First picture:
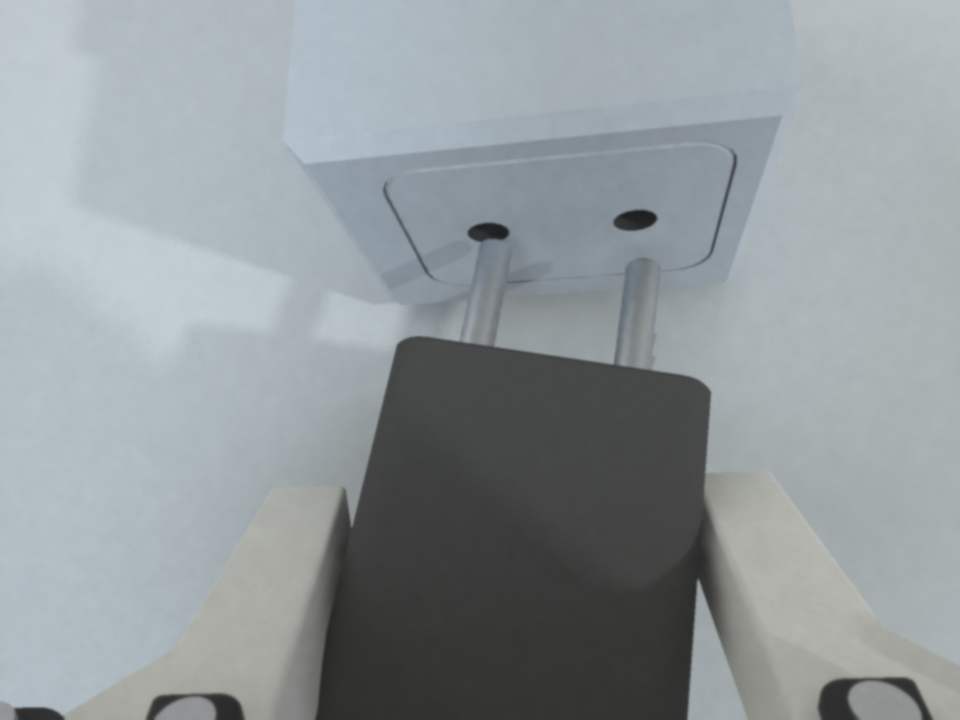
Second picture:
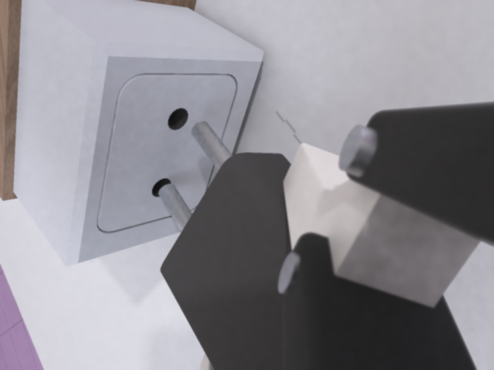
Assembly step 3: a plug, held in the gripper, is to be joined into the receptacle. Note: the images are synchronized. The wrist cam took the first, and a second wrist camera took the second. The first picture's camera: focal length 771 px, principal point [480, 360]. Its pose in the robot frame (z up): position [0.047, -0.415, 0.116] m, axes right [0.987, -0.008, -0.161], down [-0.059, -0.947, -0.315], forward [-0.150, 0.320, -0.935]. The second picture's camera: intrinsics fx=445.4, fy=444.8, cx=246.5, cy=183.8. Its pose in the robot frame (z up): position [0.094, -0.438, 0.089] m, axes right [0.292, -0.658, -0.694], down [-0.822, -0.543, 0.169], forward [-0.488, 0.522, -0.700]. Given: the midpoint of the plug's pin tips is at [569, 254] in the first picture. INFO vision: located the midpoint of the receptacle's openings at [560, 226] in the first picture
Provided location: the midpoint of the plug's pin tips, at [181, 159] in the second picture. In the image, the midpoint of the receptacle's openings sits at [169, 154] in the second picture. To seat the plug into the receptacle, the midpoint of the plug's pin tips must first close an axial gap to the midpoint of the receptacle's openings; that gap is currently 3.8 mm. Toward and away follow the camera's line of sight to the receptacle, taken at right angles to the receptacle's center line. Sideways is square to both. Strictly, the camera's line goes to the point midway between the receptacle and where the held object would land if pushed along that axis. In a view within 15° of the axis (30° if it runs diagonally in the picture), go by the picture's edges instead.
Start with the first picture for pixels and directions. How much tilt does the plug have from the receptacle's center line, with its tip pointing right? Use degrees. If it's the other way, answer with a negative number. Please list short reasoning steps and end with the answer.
Tip at [569, 254]
50 mm back along its center line: [504, 665]
If it were straight, that would be at [590, 673]
The difference has a component of 83.9 px left
At about 9.44 px/mm, that's 83.9 / 9.44 = 8.9 mm
Its tail end leans asin(8.9 / 50) = 10° that way, so its tip points right
=> 10
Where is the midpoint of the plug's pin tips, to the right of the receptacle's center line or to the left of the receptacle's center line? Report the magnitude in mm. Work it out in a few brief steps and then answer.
Tip at [569, 254], receptacle at [560, 226]
Gap along the axis ≈ 3.8 mm
Pushed straight in, it lands at [568, 228]
Its miss has a component of 7.3 px right
Scale that way ≈ 7.74 px/mm
Offset = 7.3 / 7.74 = 0.9 mm
=> right, 0.9 mm
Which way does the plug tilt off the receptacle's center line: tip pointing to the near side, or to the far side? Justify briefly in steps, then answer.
If it were straight, the plug would be seen about 64° from end-on
It's seen about 59° from end-on
Its tail end leans 64 - 59 = 5° to the near side, so its tip points to the far side
=> far side
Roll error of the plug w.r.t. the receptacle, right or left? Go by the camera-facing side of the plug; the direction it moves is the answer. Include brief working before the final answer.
Across its tip, its midline runs from [481, 243] to [660, 267]
Matched to the receptacle, that would run from [481, 248] to [661, 261]
So it's rolled about 6° right
=> right
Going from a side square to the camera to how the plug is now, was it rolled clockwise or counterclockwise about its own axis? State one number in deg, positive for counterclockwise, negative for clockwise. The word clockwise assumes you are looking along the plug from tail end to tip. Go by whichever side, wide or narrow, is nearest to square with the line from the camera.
1
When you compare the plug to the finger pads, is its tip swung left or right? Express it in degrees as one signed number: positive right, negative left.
12
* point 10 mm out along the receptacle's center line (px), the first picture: [564, 297]
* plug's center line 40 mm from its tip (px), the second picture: [278, 300]
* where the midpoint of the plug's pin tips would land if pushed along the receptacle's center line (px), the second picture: [172, 151]
